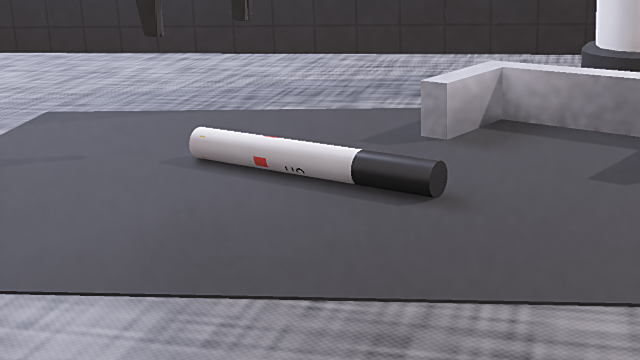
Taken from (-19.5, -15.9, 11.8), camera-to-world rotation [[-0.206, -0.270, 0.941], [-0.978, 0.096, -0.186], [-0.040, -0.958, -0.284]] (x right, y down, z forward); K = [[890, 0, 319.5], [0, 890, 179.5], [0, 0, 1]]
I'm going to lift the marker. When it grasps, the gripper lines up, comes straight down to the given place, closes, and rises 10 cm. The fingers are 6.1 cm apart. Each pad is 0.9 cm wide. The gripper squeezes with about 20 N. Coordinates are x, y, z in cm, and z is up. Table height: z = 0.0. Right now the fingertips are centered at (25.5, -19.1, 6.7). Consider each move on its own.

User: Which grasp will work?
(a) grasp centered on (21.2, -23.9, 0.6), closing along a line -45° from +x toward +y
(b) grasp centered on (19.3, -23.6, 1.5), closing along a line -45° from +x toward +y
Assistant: (a)
